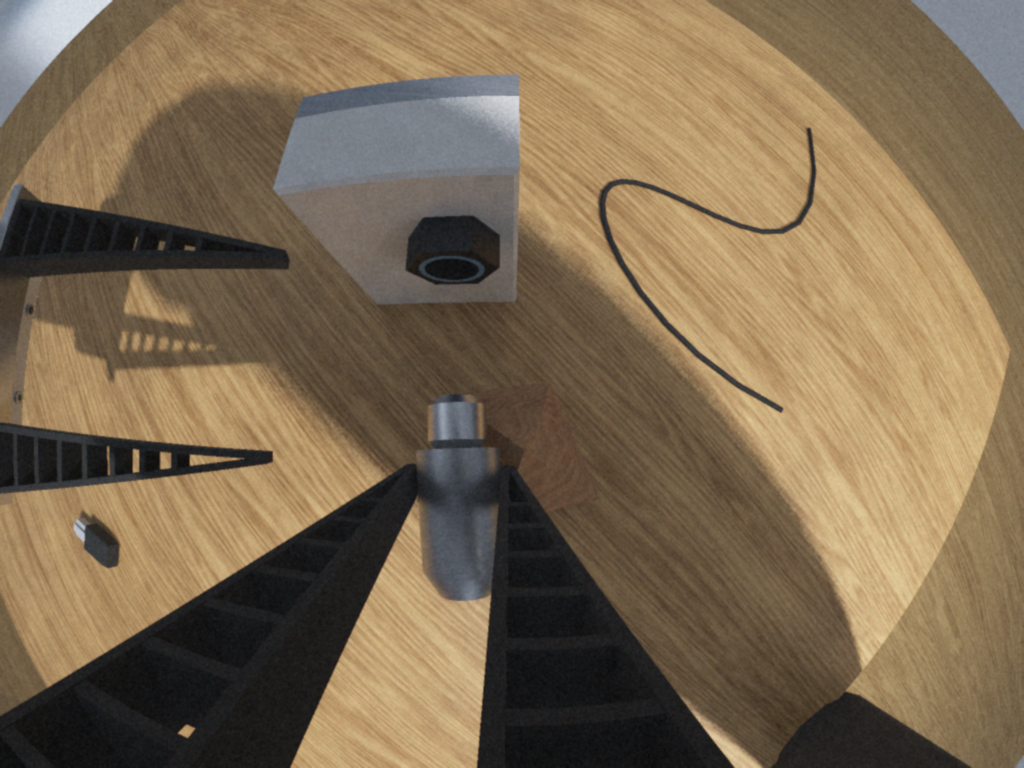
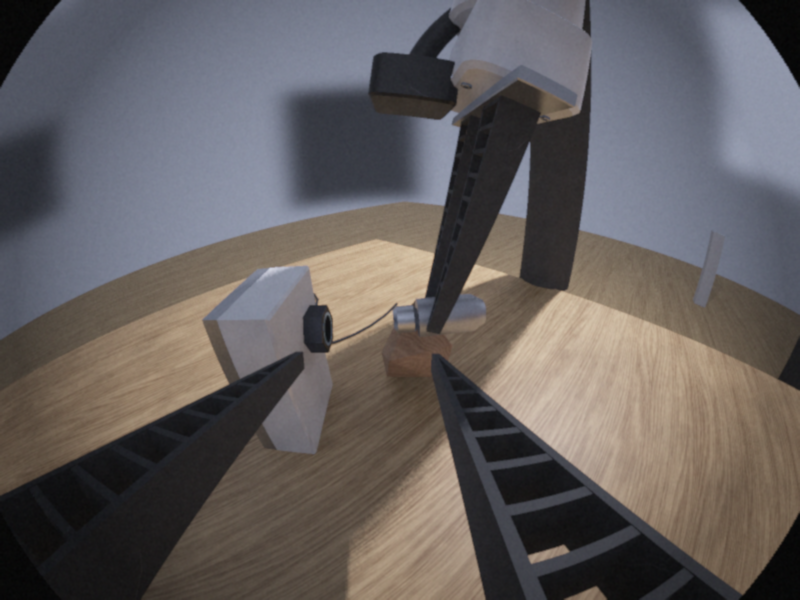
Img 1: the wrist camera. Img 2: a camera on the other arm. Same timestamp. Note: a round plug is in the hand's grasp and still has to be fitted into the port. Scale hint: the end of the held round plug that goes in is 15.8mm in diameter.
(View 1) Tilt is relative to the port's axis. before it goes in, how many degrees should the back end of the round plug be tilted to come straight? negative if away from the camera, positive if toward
-3°
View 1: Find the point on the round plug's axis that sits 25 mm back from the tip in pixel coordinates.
(459, 491)
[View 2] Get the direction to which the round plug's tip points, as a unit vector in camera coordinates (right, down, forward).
[-1.00, 0.09, -0.02]
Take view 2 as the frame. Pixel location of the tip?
(393, 320)
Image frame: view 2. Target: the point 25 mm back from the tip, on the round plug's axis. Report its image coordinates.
(436, 316)
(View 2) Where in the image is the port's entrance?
(328, 328)
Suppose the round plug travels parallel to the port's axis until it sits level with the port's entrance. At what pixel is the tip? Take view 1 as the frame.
(460, 265)
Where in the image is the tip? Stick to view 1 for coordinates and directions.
(456, 397)
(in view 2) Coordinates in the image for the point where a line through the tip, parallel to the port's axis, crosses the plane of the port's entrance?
(328, 321)
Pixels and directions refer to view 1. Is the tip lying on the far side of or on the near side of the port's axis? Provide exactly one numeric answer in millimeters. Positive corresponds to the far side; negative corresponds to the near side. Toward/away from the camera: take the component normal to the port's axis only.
-3.4
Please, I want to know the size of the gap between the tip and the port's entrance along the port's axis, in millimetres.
38.4 mm
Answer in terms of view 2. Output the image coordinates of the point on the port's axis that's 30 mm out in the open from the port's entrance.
(378, 327)
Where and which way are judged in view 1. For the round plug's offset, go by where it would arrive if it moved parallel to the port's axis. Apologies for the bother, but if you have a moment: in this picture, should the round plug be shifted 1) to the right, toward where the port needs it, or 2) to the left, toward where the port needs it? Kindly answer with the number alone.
2
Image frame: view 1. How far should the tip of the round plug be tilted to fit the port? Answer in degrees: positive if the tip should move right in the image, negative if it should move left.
+3°
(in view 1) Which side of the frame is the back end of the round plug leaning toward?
Right
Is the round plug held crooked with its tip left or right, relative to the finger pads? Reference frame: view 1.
Left
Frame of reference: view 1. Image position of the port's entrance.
(451, 269)
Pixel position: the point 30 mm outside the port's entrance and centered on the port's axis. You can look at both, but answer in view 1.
(448, 368)
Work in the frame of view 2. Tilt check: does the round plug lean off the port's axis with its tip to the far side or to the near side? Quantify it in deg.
Near side, 1°
